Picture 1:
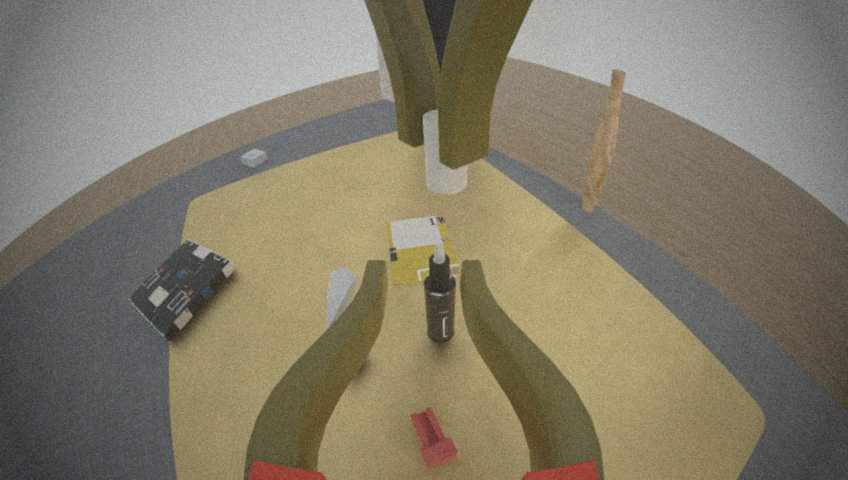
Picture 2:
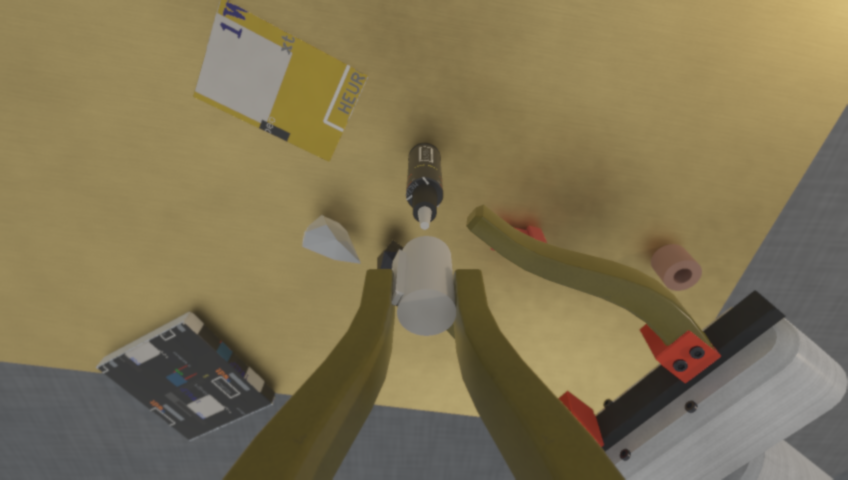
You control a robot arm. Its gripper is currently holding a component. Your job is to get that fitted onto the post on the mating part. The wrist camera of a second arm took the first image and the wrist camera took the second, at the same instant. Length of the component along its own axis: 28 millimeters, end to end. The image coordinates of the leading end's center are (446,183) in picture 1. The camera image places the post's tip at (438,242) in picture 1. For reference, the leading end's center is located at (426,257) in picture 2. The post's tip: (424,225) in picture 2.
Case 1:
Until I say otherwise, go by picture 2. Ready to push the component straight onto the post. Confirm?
Not yet. Move the component 4.3 mm away from the camera. Then slide it straight on.
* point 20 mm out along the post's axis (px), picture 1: (438,206)
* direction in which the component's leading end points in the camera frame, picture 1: [0.05, 0.75, 0.66]
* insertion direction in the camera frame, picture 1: [0.05, 0.75, 0.66]
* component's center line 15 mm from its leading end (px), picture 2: (426,284)
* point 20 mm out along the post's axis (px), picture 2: (424,253)
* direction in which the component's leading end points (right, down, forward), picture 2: [0.00, -0.50, 0.86]
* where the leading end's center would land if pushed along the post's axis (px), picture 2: (425,215)
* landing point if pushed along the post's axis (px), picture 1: (446,238)
